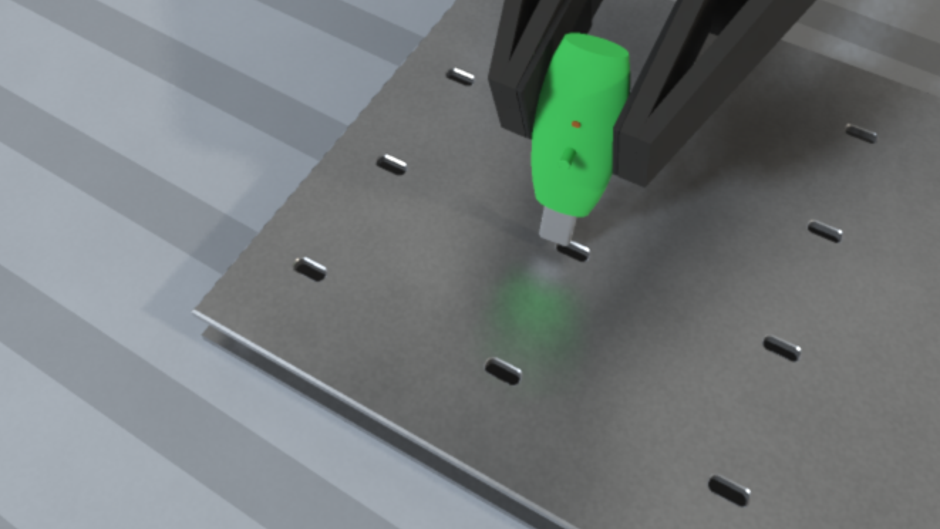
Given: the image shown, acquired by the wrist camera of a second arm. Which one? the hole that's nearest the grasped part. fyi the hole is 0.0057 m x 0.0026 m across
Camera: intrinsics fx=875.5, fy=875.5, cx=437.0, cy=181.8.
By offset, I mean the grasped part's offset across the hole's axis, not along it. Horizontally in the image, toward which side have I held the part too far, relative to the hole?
The left.
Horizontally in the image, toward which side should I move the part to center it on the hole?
The right.
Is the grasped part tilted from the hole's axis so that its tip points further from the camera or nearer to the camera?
Nearer
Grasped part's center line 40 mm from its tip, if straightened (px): (592,63)
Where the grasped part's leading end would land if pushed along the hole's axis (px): (553,247)
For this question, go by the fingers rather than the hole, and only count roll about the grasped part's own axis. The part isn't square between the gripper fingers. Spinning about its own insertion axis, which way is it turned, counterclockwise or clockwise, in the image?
counterclockwise
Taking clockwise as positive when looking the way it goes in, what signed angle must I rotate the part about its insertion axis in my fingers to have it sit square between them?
6°
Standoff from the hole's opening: 3.1 mm
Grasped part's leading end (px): (555,237)
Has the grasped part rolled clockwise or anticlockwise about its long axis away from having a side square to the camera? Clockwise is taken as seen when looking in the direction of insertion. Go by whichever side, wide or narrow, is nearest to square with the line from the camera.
Clockwise
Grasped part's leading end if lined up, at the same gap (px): (575,240)
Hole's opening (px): (572,250)
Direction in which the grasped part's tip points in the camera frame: [-0.03, 0.66, 0.75]
